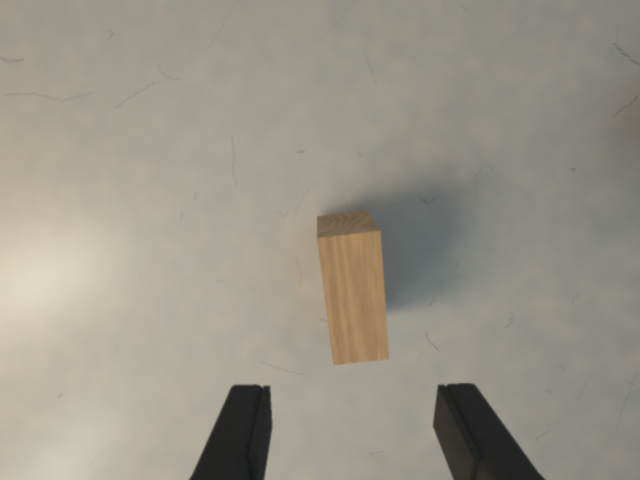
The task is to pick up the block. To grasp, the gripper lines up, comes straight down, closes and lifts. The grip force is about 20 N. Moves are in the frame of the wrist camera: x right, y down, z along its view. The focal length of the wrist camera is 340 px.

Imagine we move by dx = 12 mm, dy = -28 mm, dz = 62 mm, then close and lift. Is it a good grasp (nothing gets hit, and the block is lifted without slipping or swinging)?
Yes
